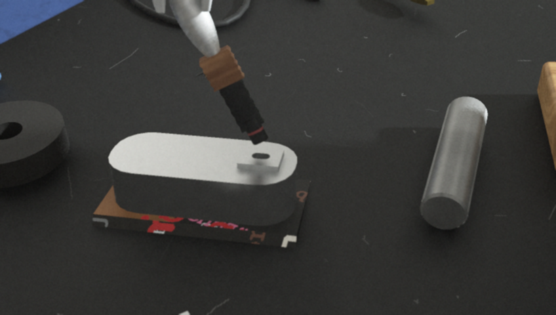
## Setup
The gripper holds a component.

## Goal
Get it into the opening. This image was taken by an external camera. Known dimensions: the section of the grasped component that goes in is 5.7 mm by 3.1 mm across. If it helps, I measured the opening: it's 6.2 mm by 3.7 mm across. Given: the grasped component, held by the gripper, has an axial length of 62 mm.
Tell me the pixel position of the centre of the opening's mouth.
(260, 156)

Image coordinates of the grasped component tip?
(260, 140)

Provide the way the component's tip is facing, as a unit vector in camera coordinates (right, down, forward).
[0.42, 0.79, 0.44]

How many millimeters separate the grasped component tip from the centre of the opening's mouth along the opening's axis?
4.5 mm

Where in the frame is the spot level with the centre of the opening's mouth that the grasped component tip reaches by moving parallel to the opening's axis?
(261, 152)

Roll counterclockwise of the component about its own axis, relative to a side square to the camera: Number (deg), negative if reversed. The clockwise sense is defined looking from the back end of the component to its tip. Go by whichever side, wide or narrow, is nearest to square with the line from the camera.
-10

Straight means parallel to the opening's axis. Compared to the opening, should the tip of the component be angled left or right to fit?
Left.

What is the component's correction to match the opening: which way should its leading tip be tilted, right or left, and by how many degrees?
Left, 24 degrees

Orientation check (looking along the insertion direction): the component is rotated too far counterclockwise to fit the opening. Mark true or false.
True

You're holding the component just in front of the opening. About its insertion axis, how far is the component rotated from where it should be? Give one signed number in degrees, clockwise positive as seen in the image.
-15°

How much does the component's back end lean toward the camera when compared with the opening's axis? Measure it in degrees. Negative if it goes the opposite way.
-4

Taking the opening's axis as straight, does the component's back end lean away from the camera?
yes
